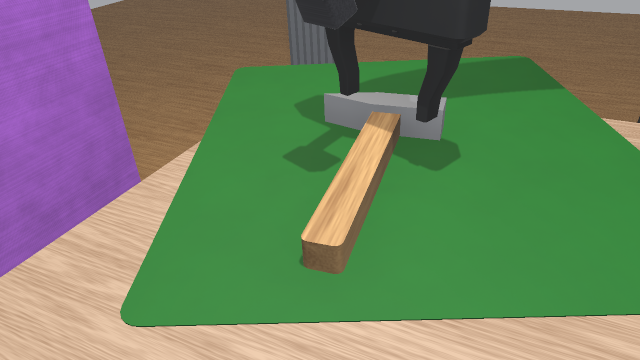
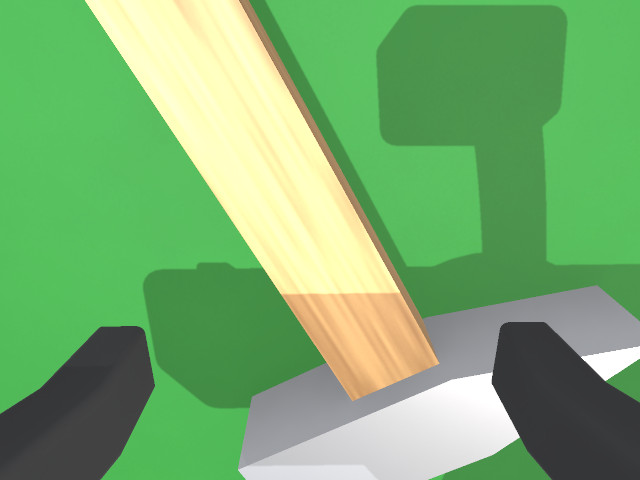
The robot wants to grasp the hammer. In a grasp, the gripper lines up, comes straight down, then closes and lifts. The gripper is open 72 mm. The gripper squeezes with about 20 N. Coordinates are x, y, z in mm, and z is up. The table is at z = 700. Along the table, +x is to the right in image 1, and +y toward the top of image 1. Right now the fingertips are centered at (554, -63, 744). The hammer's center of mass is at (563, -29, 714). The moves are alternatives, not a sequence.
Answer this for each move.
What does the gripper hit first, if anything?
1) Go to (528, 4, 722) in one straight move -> The hammer
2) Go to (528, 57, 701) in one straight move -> The hammer
